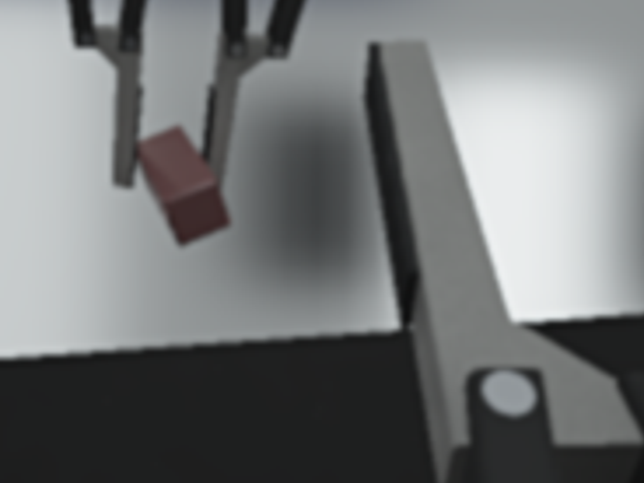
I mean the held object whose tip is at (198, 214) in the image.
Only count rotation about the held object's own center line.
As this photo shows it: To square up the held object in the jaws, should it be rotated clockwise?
yes

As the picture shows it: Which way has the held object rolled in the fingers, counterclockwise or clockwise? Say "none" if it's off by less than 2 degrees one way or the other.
counterclockwise

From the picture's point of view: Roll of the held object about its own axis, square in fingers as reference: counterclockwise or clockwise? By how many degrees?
counterclockwise, 23 degrees

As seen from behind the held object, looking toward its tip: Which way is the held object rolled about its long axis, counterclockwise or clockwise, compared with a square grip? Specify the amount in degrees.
clockwise, 23 degrees
